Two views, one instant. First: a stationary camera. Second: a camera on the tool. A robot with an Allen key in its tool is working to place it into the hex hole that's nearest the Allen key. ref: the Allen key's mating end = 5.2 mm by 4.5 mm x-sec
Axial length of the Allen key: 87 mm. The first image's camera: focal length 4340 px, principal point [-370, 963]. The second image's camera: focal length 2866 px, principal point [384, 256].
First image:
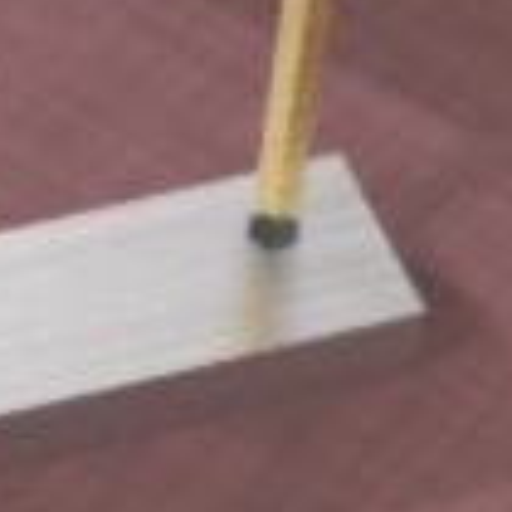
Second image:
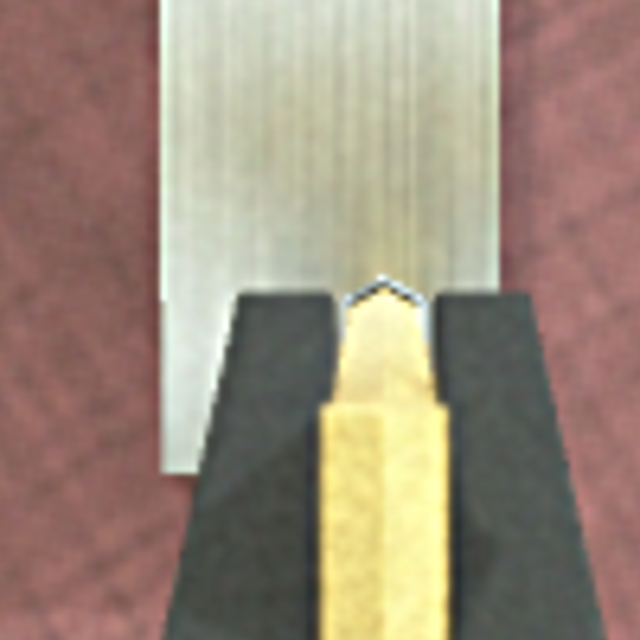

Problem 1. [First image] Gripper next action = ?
It's lined up and straight, so push it straight in.

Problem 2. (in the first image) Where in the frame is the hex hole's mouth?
[273, 228]

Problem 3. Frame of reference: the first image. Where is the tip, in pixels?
[277, 201]

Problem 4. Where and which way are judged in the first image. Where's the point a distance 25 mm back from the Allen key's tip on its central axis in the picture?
[305, 19]

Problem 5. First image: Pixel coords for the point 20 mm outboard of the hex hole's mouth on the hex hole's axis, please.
[295, 86]

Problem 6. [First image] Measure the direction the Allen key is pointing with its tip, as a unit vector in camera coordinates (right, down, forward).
[0.02, 0.56, 0.83]

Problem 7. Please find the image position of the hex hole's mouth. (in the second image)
[383, 324]

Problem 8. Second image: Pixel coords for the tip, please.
[383, 327]

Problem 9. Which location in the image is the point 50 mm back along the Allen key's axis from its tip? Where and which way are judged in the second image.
[383, 394]

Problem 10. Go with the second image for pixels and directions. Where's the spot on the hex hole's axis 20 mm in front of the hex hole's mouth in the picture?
[383, 345]

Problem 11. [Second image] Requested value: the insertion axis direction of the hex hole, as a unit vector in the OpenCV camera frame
[0.00, -0.04, 1.00]

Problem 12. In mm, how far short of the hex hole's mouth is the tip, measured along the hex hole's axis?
3.9 mm

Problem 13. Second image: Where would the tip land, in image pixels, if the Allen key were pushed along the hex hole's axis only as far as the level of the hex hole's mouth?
[384, 324]

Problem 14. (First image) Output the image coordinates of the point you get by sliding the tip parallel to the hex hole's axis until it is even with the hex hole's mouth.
[273, 228]

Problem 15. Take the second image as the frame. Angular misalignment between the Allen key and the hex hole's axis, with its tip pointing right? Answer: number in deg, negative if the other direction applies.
-0.1

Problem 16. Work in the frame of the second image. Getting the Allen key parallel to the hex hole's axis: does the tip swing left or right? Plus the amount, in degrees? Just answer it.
right, 0.1°
